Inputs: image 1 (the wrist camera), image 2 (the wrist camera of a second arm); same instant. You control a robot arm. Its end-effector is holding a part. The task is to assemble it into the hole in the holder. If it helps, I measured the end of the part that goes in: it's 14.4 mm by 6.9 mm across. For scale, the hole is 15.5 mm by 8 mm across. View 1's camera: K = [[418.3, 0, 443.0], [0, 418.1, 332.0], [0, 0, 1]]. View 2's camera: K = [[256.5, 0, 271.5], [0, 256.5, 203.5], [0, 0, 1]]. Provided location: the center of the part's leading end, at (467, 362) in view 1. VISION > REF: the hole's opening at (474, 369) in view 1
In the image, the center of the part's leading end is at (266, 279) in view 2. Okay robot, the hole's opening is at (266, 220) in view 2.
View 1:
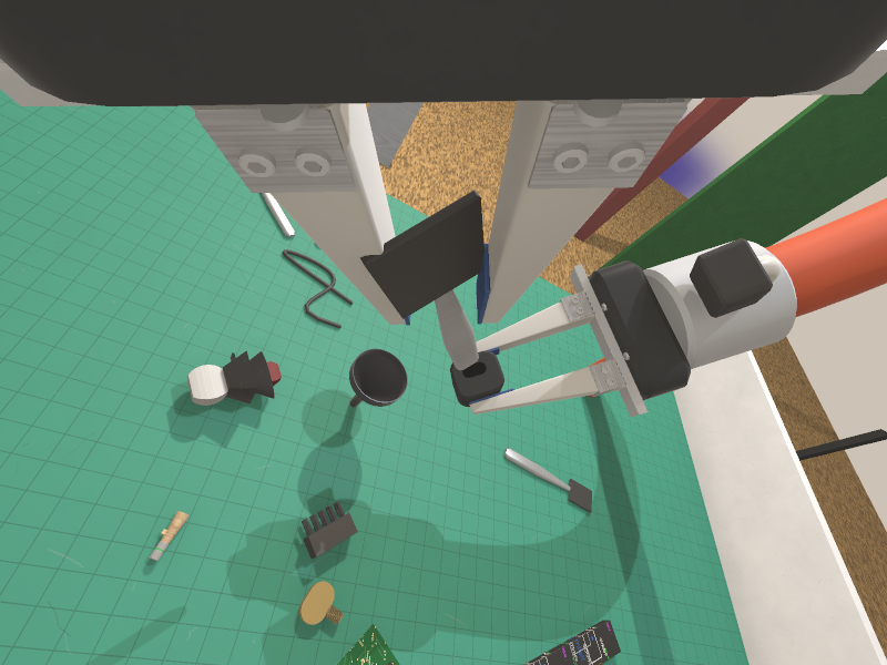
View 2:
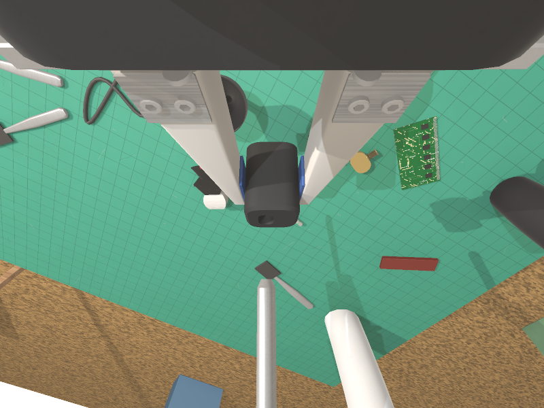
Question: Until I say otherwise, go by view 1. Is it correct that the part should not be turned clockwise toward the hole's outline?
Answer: No
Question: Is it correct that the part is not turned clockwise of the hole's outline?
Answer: Yes
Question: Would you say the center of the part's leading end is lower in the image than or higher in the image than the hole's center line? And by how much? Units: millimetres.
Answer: Lower, 1.8 mm
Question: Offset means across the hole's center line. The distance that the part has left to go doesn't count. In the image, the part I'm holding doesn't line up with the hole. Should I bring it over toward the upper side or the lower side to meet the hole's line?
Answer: upper
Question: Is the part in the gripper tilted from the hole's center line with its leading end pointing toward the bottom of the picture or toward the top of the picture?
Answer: Up
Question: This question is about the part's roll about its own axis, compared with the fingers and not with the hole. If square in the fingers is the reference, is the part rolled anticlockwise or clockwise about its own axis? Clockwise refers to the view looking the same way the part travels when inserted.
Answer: Anticlockwise
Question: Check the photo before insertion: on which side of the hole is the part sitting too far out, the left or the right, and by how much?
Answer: The left, 4.5 mm
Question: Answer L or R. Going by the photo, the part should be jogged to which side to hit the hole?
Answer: R
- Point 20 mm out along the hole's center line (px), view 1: (474, 362)
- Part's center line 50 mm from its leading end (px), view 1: (459, 339)
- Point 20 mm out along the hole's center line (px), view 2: (265, 259)
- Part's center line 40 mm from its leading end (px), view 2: (266, 372)
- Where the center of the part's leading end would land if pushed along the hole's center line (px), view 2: (267, 222)
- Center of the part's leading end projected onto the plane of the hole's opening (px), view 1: (467, 372)
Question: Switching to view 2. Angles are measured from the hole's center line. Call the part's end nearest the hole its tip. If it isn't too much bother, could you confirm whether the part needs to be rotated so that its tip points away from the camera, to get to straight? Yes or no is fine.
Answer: Yes
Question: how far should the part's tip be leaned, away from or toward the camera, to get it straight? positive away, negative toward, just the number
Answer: +4°
